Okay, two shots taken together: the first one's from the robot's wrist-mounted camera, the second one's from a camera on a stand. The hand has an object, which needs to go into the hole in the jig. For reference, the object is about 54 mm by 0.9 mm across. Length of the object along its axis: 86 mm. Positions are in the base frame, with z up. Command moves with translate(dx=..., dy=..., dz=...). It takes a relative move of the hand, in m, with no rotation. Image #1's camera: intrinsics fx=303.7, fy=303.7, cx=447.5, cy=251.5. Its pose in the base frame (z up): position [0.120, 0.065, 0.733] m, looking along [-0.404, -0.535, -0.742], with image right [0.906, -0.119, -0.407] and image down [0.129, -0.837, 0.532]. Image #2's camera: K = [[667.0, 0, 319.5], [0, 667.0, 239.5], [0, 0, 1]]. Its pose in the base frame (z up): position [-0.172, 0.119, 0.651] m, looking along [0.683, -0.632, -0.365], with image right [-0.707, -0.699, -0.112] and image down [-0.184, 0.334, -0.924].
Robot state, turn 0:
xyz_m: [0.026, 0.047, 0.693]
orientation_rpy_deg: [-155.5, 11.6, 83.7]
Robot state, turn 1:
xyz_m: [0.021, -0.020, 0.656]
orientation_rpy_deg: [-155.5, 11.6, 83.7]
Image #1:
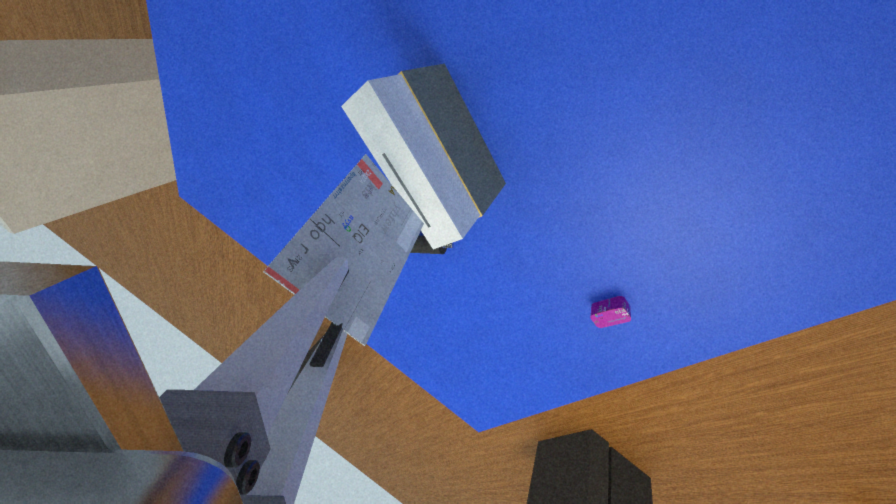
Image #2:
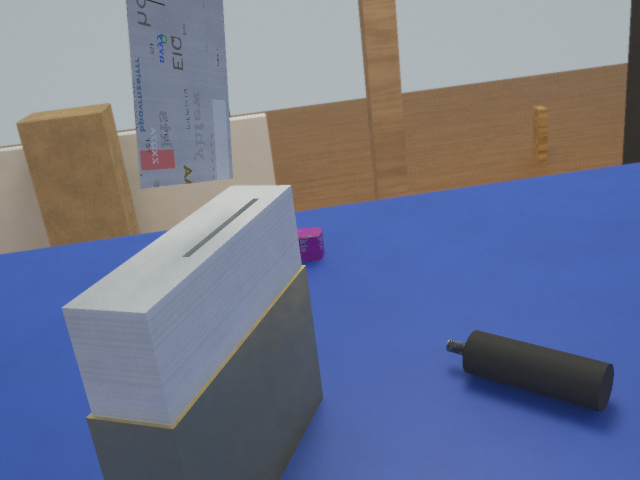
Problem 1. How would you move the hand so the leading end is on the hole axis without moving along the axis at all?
translate(dx=-0.004, dy=-0.007, dz=0.000)

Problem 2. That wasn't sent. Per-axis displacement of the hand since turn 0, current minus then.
[-0.005, -0.067, -0.037]
